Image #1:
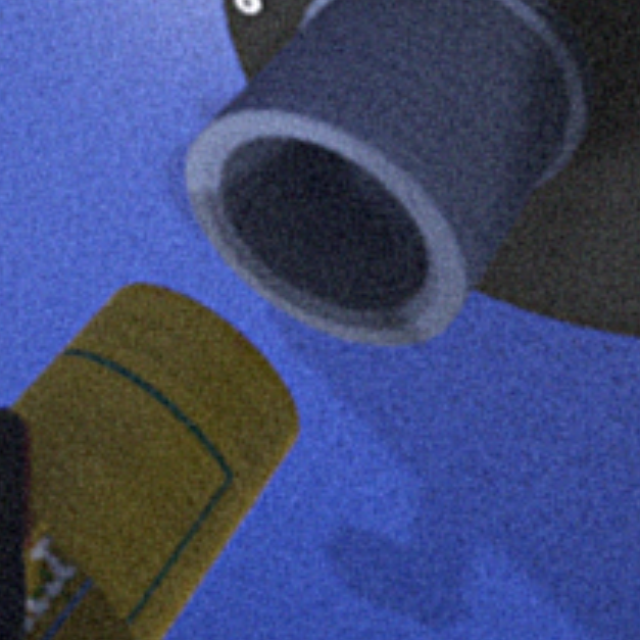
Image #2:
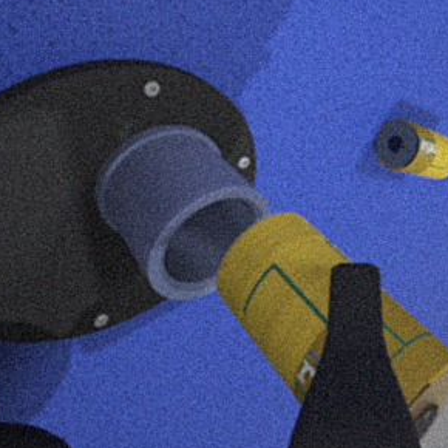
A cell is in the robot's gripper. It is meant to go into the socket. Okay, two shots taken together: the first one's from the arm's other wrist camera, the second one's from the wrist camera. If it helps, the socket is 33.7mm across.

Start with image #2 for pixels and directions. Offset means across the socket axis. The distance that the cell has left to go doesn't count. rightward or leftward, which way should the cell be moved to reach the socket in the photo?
leftward
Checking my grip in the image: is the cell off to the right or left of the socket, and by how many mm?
Right, 8.6 mm
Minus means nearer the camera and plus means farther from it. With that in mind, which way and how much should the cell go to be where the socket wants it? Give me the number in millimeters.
+7.4 mm
